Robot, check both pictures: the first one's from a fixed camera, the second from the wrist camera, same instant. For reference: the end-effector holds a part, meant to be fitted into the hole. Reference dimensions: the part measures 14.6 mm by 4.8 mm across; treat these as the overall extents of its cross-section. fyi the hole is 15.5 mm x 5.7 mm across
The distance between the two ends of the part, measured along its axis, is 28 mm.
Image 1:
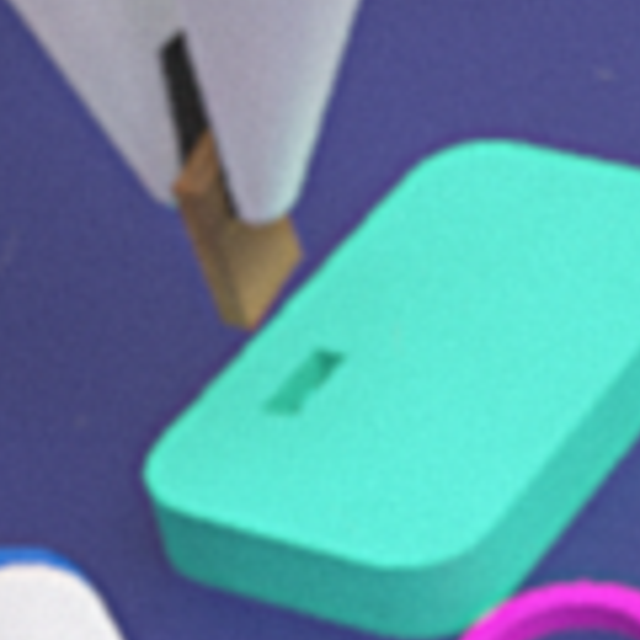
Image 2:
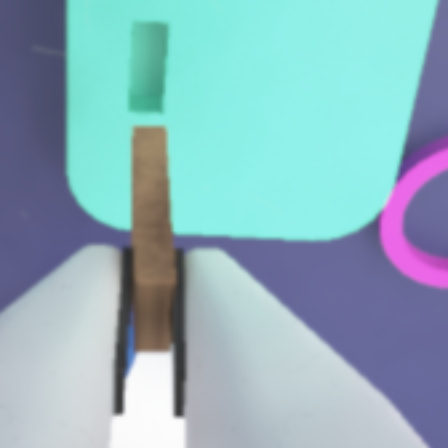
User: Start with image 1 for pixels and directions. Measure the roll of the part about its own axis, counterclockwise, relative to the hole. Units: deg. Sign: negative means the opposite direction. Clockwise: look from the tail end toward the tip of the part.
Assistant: 2
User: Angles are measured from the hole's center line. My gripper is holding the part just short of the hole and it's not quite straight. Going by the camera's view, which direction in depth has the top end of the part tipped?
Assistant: Toward the camera
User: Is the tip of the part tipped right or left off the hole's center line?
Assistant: right
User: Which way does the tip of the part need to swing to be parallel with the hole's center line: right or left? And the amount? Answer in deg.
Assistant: left, 5°
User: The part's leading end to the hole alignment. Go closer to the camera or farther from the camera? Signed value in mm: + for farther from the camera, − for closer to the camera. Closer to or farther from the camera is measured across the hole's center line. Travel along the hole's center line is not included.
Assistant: 4.0
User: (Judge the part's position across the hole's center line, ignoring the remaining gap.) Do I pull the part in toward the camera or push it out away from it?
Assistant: Push it out away from the camera, 4.0 mm.
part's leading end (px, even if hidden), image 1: [263, 291]
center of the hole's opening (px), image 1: [304, 382]
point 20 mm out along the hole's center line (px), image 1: [279, 268]
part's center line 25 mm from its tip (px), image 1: [216, 165]
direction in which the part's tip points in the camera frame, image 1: [0.18, 0.57, 0.80]
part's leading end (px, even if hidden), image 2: [147, 162]
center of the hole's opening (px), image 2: [148, 68]
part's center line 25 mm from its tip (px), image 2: [152, 300]
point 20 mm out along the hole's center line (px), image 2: [146, 133]
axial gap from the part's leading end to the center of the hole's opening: 19.7 mm
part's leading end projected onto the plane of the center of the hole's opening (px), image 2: [149, 97]
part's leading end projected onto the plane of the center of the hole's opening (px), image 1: [288, 403]
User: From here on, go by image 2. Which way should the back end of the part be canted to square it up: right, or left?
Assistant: It should be canted left.
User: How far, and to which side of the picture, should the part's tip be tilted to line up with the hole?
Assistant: 2° to the right
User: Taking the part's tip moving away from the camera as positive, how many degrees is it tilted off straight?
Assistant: -12°
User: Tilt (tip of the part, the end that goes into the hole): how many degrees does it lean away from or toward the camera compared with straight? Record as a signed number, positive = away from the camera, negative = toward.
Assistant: -12°
